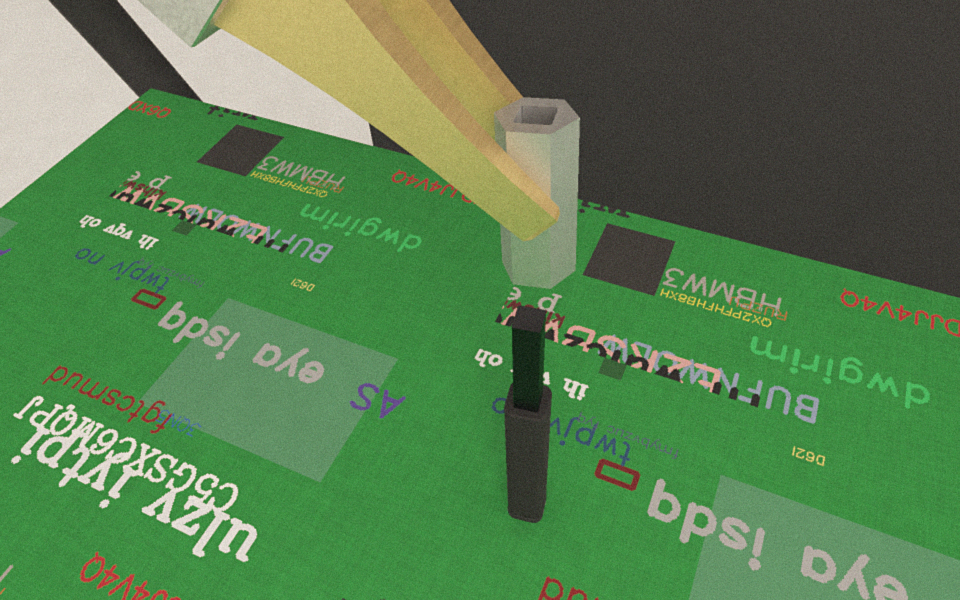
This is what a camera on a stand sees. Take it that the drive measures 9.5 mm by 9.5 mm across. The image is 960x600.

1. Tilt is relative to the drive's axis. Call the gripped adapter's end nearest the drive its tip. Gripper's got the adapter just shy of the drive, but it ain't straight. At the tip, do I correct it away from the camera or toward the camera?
Away

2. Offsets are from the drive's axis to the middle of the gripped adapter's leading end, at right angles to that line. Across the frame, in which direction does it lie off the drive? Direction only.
right

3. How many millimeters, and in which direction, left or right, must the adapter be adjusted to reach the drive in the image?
2.6 mm, left

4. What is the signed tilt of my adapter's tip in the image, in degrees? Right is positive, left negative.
2°

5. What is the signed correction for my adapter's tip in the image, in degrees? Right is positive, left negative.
-2°

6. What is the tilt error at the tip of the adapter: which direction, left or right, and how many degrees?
Right, 2°

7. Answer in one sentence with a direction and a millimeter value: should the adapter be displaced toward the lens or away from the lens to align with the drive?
It should be displaced 2.4 mm toward the lens.

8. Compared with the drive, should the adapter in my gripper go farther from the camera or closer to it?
It should go closer to the camera.
